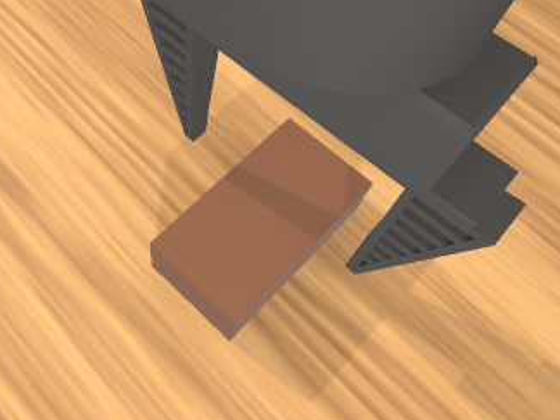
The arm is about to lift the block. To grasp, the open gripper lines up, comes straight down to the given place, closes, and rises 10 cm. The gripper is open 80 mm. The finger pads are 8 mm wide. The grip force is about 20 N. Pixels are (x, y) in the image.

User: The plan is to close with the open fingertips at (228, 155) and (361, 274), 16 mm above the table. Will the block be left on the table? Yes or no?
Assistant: No
